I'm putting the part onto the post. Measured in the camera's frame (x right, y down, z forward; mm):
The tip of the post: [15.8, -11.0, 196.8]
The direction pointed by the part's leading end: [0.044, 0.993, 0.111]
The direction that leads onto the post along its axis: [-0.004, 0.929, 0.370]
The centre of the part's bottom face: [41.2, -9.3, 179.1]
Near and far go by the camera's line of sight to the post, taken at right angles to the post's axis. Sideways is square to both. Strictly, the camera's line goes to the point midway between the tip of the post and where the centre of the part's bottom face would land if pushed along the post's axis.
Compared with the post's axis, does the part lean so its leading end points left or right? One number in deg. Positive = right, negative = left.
5
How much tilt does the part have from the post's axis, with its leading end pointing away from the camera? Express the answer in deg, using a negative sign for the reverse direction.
-15
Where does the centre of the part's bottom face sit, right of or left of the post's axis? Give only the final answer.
Right
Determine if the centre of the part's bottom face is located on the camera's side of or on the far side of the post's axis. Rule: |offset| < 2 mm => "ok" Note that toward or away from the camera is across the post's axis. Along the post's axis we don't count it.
Camera's side
